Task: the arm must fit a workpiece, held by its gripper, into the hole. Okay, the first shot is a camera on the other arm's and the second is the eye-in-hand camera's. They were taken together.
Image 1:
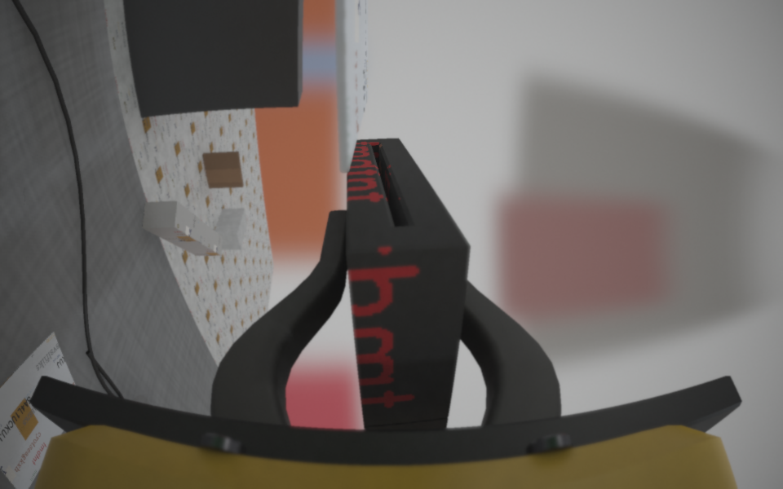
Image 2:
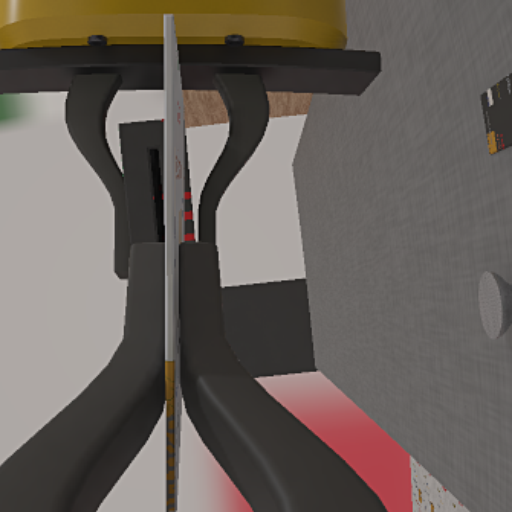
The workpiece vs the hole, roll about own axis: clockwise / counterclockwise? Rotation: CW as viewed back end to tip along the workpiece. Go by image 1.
Clockwise

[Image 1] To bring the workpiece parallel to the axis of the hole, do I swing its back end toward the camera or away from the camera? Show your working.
If it were straight, the workpiece would be seen about 82° from end-on
It's seen about 78° from end-on
Its back end leans 82 - 78 = 4° toward the camera, so its tip points away from the camera
Answer: Away

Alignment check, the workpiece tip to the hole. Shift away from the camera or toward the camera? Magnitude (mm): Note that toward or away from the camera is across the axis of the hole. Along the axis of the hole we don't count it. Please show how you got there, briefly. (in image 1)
Tip at (359, 120), hole at (384, 169)
Gap along the axis ≈ 11.8 mm
Pushed straight in, it lands at (362, 184)
Its miss has a component of 14.3 px toward the camera
Scale that way ≈ 1.5 px/mm
Offset = 14.3 / 1.5 = 9.5 mm
Answer: Away, 9.5 mm
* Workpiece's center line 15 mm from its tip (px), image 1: (358, 33)
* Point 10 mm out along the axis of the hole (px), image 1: (382, 121)
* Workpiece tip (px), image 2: (182, 231)
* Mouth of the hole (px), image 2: (164, 264)
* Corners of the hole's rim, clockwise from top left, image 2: (149, 150), (158, 149), (179, 372), (171, 373)
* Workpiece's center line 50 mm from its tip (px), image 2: (177, 257)
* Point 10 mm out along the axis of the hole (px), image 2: (164, 273)
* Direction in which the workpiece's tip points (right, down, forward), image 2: [0.03, -0.19, 0.98]
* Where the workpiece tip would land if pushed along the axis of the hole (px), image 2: (181, 224)

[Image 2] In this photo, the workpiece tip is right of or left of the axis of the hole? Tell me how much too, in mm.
Right, 3.9 mm
